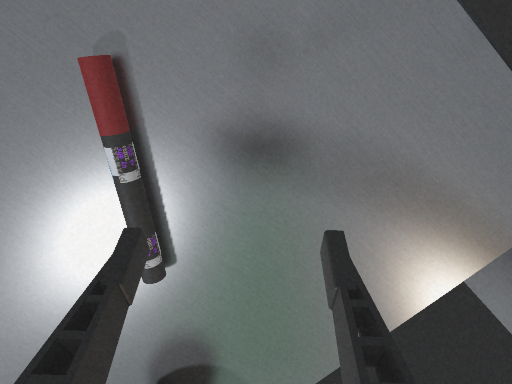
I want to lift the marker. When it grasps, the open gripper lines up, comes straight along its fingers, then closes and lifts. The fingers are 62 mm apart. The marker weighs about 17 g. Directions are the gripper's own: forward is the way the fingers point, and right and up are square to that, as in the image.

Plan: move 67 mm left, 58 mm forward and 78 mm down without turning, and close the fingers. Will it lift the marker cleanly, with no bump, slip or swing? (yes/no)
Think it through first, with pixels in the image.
Open fingertips: (99, 244) and (192, 246)
Their height above the table: 8 mm
Way in: clear.
The fingers overlap it by 11 mm from their tips.
Width at the pads: 16 mm
Once gripped, the pads press on it about 10° from head-on.
Weight: about 17 g
Center of mass: (128, 181)
The pads can hold that.
Answer: yes
